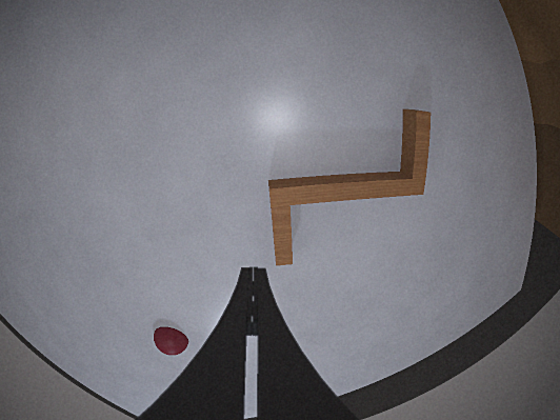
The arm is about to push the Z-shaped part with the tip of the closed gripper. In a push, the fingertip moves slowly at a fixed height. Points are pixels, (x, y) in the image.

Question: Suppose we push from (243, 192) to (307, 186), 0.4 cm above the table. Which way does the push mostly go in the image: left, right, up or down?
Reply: right

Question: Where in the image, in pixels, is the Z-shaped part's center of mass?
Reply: (351, 186)

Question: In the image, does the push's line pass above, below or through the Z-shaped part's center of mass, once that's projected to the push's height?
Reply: Through it

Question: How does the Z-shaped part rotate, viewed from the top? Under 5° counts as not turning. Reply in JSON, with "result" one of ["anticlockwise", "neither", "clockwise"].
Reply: {"result": "neither"}
